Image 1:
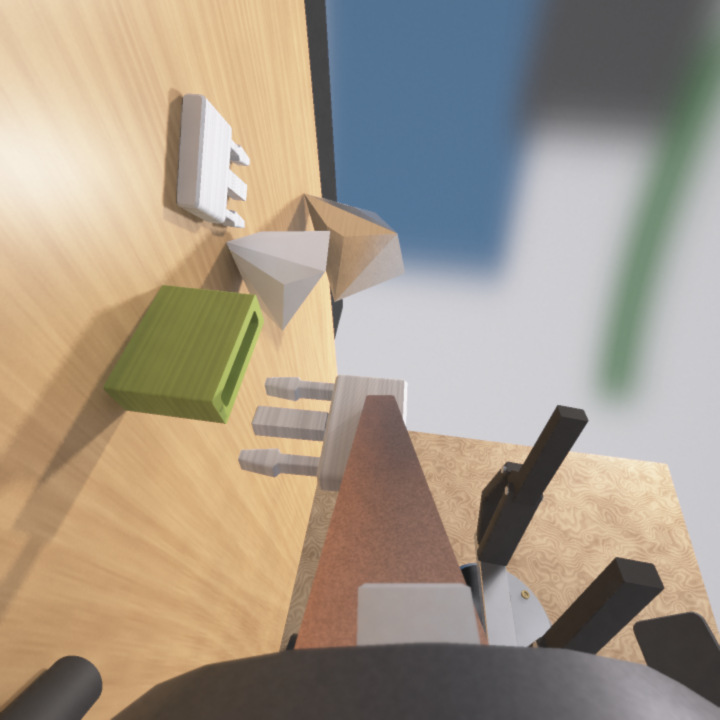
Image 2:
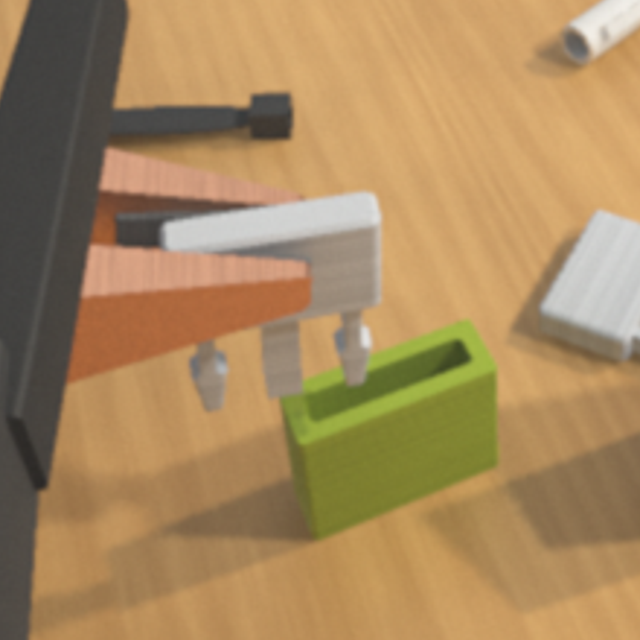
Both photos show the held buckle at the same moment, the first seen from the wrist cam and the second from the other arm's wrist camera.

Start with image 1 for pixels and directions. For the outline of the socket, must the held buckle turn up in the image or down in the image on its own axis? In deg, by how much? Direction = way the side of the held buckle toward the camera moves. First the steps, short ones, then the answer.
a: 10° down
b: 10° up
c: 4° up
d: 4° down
Across its leading end, its midline runs from (239, 465) to (268, 382)
Matched to the socket, that would run from (241, 469) to (266, 377)
So it's rolled about 10° up in the image
Answer: a
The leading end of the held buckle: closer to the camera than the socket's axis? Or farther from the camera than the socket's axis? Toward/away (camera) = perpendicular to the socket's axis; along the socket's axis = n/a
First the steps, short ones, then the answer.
Image 1: leading end at (255, 420), socket at (241, 356)
Image 2: leading end at (283, 385), socket at (388, 379)
Let g be the gap along the axis, d the offset away from image 1's camera, and s the offset downward in image 1
s ≈ 19.7 mm
In image 1 it looks 6.3 mm out along the axis: 0.93 g + 0.37 d - 0.03 s = 6.3
In image 2 it looks 1.1 mm out along the axis: 0.62 g - 0.54 d - 0.57 s = 1.1
Solving: g = 11.3 mm, d = -9.8 mm
Answer: Closer
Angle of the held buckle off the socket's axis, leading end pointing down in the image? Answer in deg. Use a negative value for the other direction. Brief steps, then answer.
Leading end at (255, 420)
30 mm back along its center line: (352, 429)
If it were straight, that would be at (351, 432)
The difference has a component of 3.4 px up in the image
At about 3.33 px/mm, that's 3.4 / 3.33 = 1.0 mm
Its back end leans asin(1.0 / 30) = 2° that way, so its leading end points down in the image
Answer: 2
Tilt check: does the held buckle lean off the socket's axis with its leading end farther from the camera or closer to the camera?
Closer
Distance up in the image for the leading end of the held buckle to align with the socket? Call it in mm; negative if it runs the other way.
19.7
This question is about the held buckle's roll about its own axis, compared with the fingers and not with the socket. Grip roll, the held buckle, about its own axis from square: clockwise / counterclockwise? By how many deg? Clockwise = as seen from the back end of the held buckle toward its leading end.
Counterclockwise, 5°
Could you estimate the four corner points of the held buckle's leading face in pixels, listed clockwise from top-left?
(267, 376), (269, 388), (241, 470), (237, 459)
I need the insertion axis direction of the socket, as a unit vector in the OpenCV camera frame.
[-0.99, -0.12, 0.08]
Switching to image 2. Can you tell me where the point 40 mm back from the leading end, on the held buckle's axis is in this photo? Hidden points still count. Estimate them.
(272, 243)
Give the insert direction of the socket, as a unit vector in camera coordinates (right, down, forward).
[0.01, 0.80, 0.59]
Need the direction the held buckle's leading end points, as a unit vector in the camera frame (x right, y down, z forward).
[-0.04, 0.81, 0.59]
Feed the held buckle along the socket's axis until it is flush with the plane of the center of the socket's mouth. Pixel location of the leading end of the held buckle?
(289, 420)
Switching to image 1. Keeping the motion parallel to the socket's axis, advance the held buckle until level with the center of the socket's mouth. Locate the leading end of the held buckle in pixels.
(220, 415)
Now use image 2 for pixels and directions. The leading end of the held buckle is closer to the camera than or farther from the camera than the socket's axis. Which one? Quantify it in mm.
Closer, 6.3 mm
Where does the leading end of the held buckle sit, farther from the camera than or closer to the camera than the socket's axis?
Closer
